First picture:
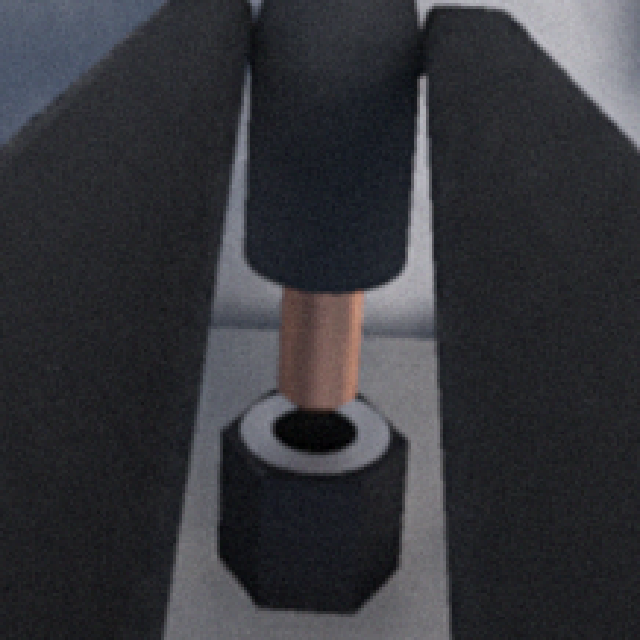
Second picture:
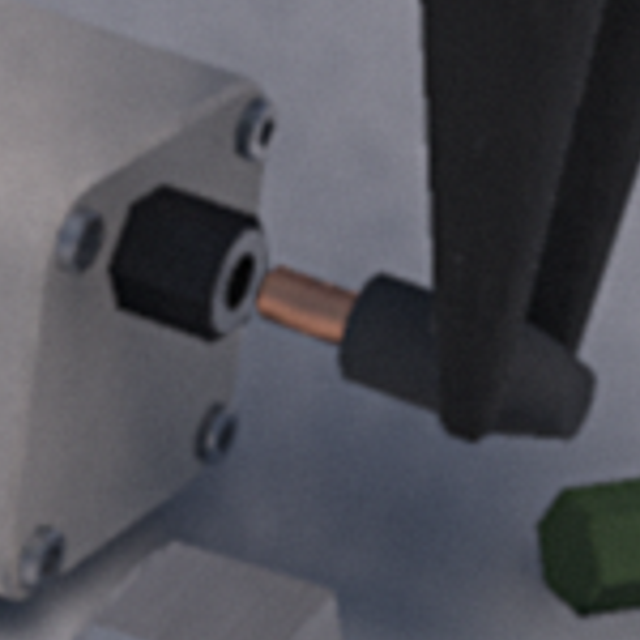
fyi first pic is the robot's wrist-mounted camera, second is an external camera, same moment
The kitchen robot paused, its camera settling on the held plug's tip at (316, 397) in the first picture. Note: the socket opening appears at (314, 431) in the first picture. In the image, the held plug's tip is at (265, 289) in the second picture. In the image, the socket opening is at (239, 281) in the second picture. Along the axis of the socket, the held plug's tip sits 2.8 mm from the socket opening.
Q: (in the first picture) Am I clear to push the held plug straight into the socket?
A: Yes. It's lined up and straight, so guide it straight in.
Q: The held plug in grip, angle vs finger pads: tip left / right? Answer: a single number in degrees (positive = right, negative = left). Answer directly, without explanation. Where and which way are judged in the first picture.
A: 0
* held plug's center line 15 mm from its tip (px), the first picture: (328, 200)
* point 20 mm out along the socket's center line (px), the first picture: (327, 168)
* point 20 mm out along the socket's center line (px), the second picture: (425, 347)
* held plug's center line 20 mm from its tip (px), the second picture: (450, 357)
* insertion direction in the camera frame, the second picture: [-0.84, -0.27, 0.47]
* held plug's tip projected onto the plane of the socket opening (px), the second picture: (239, 280)
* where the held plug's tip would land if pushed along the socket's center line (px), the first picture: (314, 431)
